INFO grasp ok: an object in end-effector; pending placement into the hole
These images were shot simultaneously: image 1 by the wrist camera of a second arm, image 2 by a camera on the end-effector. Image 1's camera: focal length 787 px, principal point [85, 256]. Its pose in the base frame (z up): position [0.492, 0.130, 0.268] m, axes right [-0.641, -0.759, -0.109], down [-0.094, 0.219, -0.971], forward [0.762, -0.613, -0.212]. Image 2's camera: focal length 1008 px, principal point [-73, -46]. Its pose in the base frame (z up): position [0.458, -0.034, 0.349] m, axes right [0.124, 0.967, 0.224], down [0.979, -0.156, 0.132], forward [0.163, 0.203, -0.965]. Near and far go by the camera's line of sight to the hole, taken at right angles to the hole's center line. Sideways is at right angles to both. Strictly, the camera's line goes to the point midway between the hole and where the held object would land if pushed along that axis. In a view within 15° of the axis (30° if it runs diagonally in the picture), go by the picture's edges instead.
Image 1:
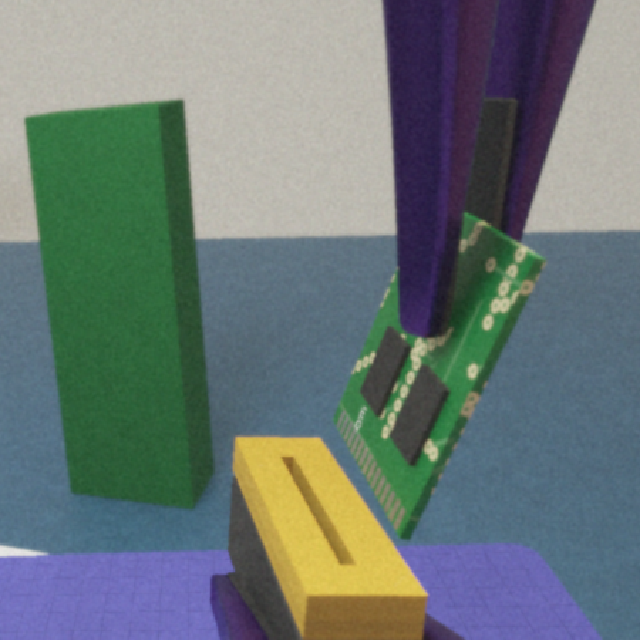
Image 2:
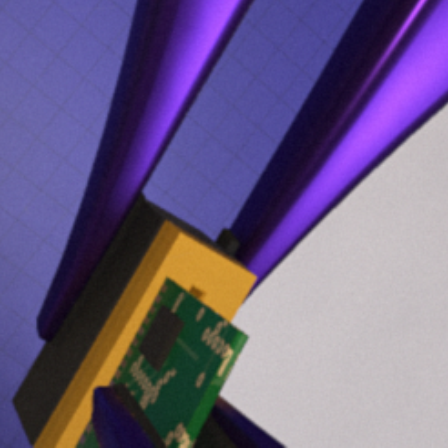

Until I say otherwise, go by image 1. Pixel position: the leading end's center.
[365, 474]
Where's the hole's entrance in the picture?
[314, 502]
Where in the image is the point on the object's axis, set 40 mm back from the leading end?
[465, 253]
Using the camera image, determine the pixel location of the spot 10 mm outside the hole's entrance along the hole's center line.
[319, 447]
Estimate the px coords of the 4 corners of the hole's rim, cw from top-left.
[280, 454], [293, 454], [358, 564], [341, 563]
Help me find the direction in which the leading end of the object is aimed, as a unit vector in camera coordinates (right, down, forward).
[-0.26, 0.91, 0.32]
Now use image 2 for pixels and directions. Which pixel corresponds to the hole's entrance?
[150, 373]
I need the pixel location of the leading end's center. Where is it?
[124, 365]
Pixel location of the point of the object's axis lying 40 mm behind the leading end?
[173, 438]
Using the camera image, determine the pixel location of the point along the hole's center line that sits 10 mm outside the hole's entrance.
[170, 401]
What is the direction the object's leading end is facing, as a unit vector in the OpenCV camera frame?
[0.03, 0.16, 0.99]
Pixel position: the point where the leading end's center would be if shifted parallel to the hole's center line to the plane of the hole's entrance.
[114, 350]
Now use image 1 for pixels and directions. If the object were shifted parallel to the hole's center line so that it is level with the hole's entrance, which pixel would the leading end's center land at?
[362, 504]
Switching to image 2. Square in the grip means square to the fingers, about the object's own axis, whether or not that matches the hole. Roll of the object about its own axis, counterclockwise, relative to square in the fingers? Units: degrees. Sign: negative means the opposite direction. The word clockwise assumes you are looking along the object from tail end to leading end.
-30
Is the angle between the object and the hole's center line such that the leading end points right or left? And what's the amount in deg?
0°
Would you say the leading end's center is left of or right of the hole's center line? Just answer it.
Left
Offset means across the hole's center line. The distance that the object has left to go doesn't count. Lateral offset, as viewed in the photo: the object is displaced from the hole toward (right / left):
Left
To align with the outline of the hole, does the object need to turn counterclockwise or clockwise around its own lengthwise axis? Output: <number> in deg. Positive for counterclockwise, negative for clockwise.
0
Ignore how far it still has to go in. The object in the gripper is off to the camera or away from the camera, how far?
To the camera, 7.5 mm.
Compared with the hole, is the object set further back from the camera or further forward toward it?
Further forward
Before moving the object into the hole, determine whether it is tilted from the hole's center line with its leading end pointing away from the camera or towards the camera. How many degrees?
Away, 15°
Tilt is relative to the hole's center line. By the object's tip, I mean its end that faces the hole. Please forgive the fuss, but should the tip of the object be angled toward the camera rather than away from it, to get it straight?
Yes
